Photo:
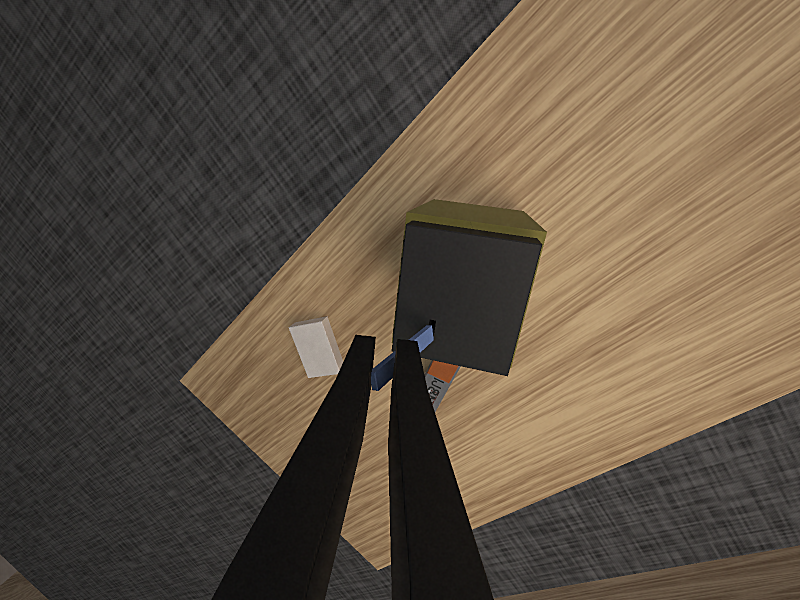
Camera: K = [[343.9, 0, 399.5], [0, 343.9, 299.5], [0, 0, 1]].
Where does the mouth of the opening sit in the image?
(431, 327)

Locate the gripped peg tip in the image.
(430, 332)

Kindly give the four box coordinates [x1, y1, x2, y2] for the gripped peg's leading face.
[427, 325, 433, 339]

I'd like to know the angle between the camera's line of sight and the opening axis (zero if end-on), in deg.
25°

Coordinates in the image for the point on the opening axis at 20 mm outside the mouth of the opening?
(425, 345)

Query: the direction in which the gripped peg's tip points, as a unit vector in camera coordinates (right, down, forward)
[0.48, -0.27, 0.83]

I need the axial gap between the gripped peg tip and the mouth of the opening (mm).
3.3 mm

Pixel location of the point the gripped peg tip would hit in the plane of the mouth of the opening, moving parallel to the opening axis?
(431, 329)

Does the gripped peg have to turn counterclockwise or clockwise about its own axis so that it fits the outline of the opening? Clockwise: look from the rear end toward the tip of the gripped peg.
clockwise

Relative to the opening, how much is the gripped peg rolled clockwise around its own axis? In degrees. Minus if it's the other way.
-16

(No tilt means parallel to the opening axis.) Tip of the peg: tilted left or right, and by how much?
Right by 16°

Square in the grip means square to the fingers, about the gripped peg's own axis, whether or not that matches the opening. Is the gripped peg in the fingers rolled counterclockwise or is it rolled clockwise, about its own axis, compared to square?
counterclockwise
